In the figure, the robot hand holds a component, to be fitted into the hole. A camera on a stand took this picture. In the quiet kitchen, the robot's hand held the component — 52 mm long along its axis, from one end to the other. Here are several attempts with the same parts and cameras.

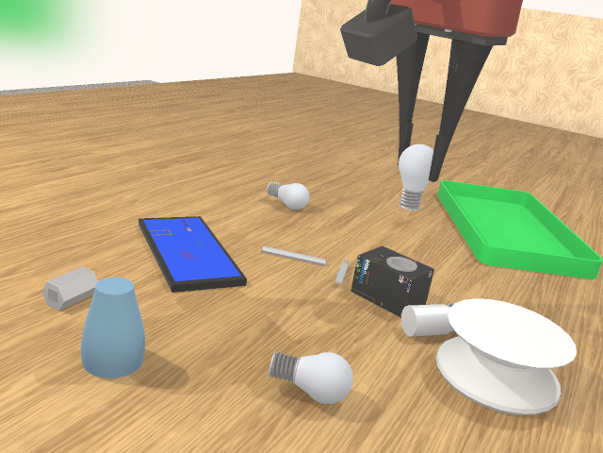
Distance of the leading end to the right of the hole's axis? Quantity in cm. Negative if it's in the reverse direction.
-0.44
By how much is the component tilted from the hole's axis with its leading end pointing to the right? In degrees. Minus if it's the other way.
0
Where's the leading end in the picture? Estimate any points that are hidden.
(409, 207)
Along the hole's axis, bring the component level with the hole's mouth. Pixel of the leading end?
(396, 262)
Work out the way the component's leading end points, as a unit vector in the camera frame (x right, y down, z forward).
[-0.13, 0.92, 0.37]

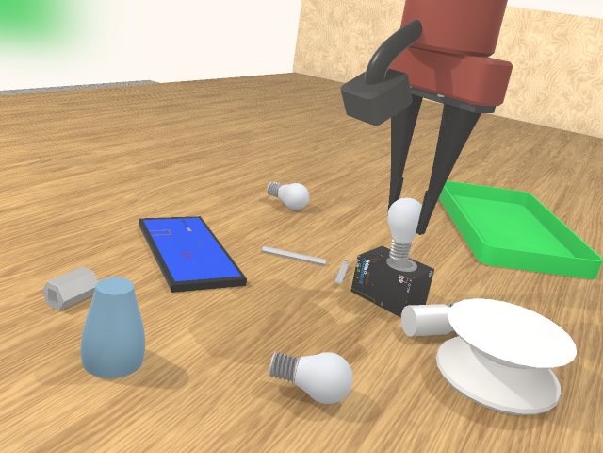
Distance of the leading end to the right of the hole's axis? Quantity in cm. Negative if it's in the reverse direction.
-0.36
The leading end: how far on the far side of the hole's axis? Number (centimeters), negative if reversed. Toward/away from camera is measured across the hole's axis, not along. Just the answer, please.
0.35
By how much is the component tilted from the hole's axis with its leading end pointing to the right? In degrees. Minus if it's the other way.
2
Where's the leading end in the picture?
(398, 257)
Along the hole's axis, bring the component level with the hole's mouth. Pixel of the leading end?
(398, 260)
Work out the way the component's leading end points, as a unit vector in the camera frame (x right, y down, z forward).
[-0.12, 0.93, 0.34]

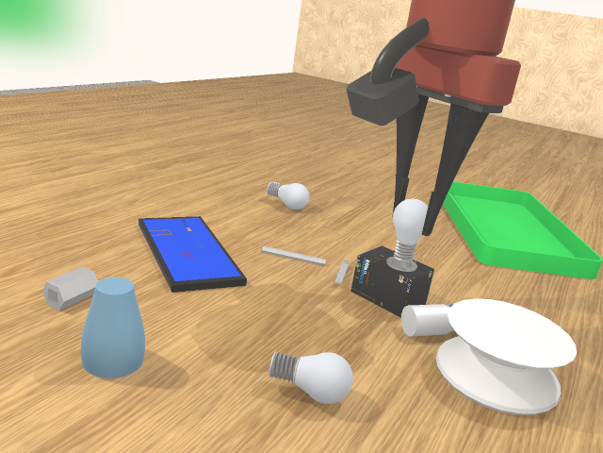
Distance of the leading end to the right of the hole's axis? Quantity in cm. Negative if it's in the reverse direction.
0.00
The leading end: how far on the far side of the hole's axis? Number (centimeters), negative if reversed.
0.00
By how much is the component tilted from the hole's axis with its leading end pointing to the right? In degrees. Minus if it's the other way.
0
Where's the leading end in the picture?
(403, 258)
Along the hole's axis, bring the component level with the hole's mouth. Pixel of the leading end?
(401, 263)
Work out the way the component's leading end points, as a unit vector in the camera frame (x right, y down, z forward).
[-0.13, 0.92, 0.37]

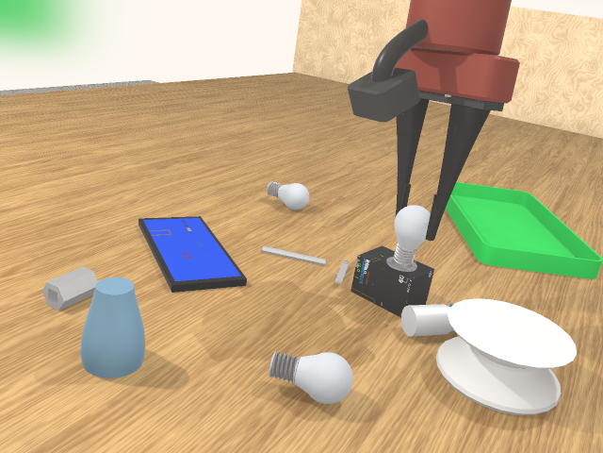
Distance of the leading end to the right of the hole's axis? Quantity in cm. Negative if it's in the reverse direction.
0.01
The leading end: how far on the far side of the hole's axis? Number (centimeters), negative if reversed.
0.01
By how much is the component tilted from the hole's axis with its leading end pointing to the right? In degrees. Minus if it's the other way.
-4
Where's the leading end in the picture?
(402, 259)
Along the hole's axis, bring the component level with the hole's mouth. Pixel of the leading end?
(402, 263)
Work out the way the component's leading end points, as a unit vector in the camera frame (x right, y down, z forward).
[-0.14, 0.81, 0.57]

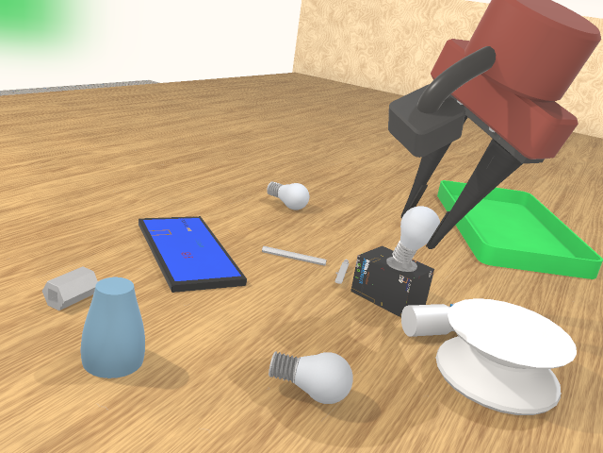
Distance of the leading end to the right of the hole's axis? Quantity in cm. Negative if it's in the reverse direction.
-0.17
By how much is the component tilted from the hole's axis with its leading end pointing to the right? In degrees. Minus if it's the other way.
-15
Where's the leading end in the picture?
(401, 257)
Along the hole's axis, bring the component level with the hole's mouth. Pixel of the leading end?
(399, 262)
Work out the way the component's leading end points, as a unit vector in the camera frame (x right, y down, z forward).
[-0.32, 0.74, 0.59]

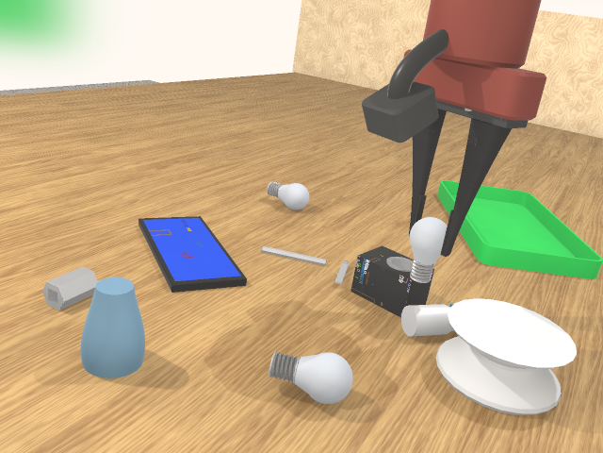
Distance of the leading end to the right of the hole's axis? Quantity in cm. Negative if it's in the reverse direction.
1.69
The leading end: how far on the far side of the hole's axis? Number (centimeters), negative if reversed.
-2.25
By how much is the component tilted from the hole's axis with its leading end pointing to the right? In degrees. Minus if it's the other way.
0
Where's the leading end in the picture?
(419, 278)
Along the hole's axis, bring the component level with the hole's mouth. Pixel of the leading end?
(419, 278)
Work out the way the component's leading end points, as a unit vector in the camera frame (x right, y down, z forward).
[-0.13, 0.92, 0.37]

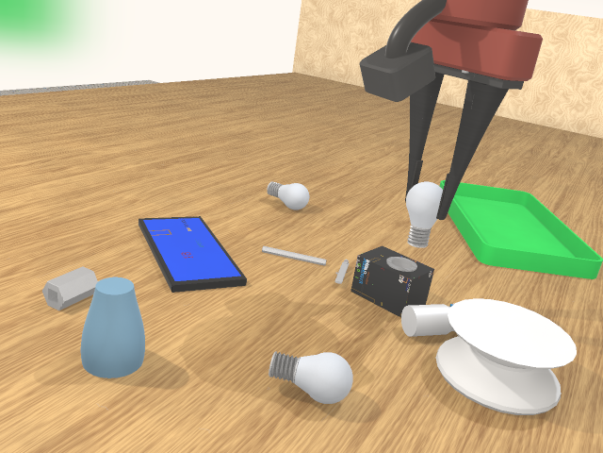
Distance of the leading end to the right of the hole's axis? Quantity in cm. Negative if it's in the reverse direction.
0.87
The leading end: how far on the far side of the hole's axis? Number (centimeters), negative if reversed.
-1.00
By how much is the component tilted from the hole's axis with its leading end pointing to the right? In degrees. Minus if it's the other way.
1
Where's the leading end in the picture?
(417, 244)
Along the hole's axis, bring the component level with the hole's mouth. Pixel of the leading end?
(411, 270)
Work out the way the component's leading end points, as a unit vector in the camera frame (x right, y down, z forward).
[-0.12, 0.93, 0.35]

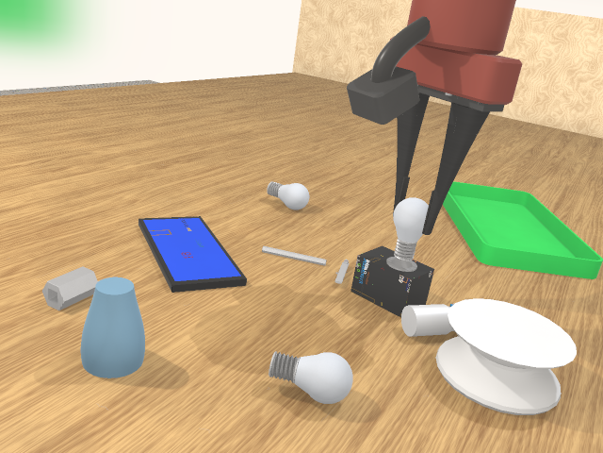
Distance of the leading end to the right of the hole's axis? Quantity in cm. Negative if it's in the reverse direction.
0.00
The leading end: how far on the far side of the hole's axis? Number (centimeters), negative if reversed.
-0.03
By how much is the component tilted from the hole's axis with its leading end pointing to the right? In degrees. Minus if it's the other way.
0
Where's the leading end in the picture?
(403, 256)
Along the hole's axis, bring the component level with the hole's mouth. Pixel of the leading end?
(401, 263)
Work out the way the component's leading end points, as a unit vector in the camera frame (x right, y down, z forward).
[-0.14, 0.92, 0.38]
